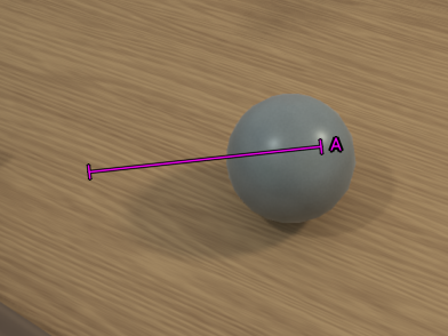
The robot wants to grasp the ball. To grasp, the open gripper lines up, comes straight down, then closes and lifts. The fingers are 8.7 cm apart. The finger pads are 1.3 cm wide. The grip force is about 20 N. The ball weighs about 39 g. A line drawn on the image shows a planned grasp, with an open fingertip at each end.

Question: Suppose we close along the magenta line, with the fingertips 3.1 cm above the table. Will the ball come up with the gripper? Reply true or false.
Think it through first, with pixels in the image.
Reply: Open fingertips: [89, 172] and [321, 146]
Way in: a finger hits the ball at [323, 113].
Answer: false
